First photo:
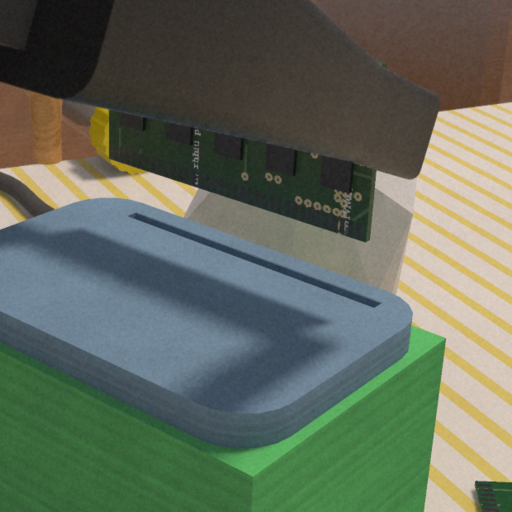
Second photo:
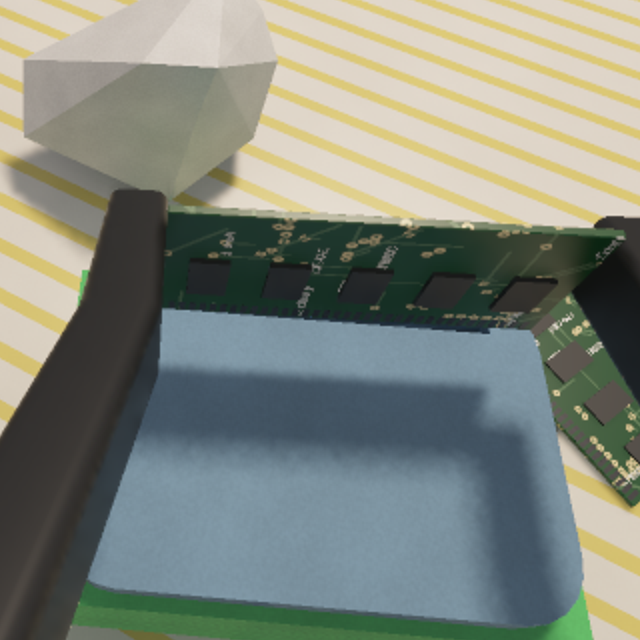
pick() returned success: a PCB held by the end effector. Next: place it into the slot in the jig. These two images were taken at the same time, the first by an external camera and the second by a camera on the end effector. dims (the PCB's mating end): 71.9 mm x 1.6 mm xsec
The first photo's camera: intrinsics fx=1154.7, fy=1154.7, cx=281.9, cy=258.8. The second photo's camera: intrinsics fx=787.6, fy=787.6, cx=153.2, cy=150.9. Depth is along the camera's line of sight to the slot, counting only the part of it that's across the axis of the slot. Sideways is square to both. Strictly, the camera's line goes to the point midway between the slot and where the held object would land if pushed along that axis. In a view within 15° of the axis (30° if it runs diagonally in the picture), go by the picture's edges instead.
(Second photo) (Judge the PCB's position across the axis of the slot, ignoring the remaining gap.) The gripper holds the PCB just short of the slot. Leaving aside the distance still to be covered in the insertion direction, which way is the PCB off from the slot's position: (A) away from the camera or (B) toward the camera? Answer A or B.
B
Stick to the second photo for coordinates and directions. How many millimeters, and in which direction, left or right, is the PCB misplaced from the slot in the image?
4.4 mm, right
